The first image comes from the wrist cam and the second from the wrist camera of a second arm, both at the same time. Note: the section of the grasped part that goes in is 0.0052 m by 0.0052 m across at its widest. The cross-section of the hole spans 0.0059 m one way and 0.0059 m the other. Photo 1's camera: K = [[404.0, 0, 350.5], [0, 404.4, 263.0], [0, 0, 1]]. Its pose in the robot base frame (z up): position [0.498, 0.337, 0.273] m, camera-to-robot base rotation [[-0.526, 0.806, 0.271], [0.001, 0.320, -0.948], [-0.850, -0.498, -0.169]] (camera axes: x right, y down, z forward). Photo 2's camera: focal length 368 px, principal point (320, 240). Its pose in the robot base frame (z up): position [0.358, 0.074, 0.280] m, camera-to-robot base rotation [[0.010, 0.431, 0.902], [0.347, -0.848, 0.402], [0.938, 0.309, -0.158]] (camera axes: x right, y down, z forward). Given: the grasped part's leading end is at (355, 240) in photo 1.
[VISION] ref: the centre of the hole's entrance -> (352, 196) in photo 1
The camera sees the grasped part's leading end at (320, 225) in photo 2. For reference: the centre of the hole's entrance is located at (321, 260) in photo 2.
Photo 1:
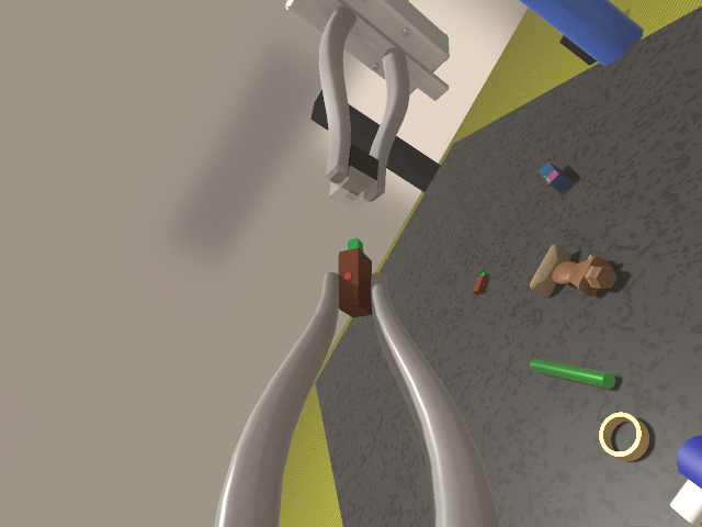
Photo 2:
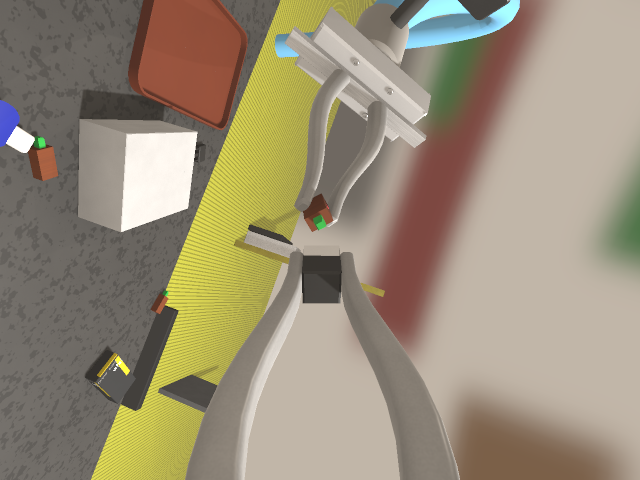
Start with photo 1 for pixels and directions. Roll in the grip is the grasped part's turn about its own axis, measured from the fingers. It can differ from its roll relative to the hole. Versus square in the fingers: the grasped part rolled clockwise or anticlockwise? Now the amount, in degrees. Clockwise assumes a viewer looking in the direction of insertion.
anticlockwise, 26°
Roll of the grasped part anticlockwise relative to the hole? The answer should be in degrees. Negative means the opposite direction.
-28
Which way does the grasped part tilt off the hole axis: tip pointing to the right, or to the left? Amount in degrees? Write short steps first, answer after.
Tip at (355, 240)
30 mm back along its center line: (355, 303)
If it were straight, that would be at (350, 301)
The difference has a component of 5.6 px to the right
At about 2.42 px/mm, that's 5.6 / 2.42 = 2.3 mm
Its rear end leans asin(2.3 / 30) = 4° that way, so its tip points to the left
Answer: left, 4°
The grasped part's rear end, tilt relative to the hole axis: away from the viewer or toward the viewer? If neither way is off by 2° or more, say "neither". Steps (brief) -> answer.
Tip at (355, 240)
30 mm back along its center line: (355, 303)
If it were straight, that would be at (350, 301)
The difference has a component of 2.2 px away from the viewer
At about 0.99 px/mm, that's 2.2 / 0.99 = 2.2 mm
Its rear end leans asin(2.2 / 30) = 4° that way, so its tip points toward the viewer
Answer: away
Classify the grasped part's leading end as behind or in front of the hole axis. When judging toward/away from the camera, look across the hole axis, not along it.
in front
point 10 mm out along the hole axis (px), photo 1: (350, 212)
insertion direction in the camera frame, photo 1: [0.08, -0.87, 0.49]
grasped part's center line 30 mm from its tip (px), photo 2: (315, 206)
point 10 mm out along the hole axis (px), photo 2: (321, 250)
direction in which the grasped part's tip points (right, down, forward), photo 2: [0.10, 0.44, -0.89]
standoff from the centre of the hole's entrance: 28.4 mm
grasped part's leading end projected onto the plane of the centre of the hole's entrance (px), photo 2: (320, 250)
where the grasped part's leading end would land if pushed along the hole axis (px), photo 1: (359, 191)
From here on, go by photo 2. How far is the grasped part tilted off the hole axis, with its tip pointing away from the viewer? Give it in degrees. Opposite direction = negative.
-1
